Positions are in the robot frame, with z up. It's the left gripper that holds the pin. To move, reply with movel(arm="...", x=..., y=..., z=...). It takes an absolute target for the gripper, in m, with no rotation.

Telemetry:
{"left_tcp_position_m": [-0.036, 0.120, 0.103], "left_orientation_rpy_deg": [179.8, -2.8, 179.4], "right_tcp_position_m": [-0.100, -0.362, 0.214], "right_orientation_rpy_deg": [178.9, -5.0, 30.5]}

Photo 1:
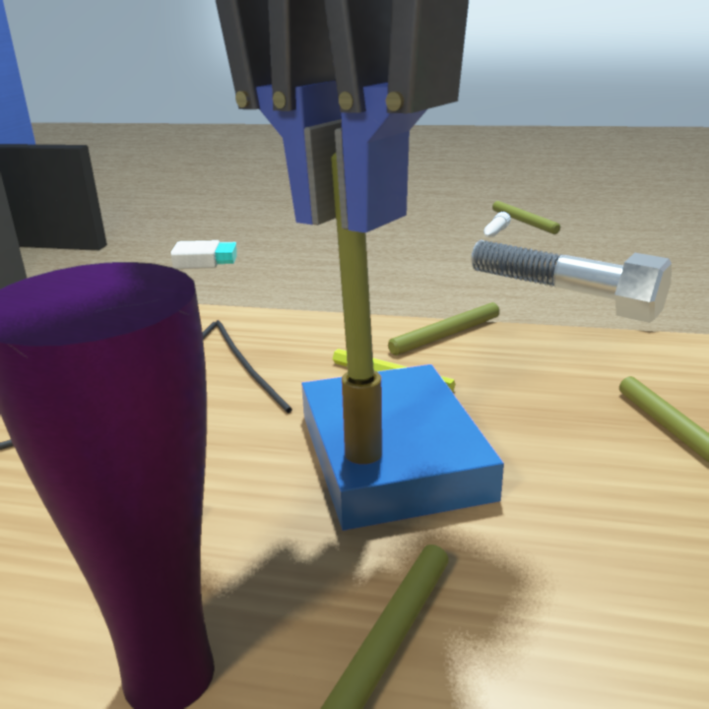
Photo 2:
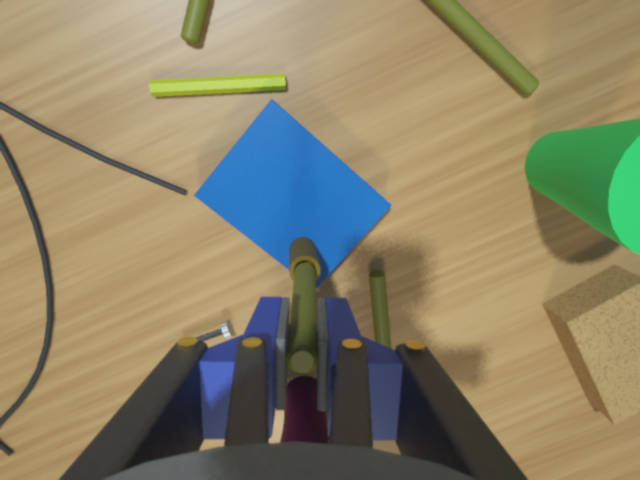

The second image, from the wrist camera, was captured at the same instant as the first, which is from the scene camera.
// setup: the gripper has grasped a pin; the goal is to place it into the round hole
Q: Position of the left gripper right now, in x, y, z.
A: [-0.036, 0.120, 0.103]
